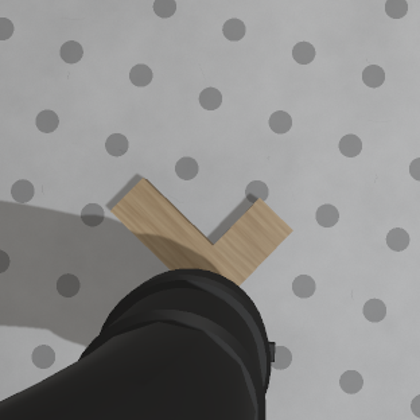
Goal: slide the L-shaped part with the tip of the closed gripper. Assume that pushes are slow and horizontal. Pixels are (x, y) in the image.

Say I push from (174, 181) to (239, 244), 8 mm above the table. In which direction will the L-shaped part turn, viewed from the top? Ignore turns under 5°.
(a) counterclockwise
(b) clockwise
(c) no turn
b
